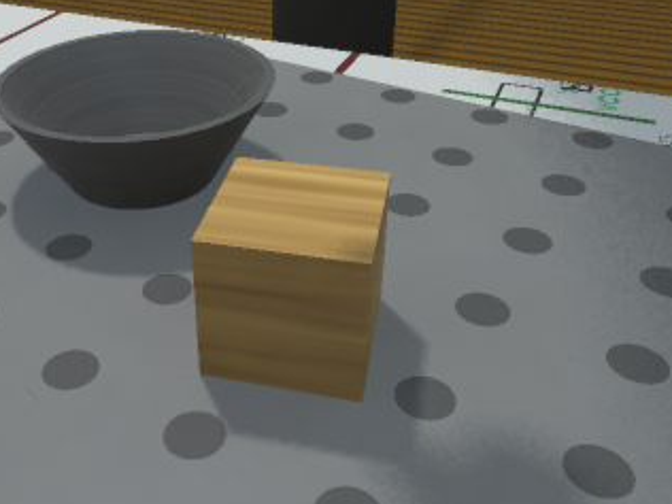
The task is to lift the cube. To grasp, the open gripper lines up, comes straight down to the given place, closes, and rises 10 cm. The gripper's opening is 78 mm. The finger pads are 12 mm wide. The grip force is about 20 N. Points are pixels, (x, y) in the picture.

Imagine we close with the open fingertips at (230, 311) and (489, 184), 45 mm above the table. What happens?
The fingers miss it, and close on air.
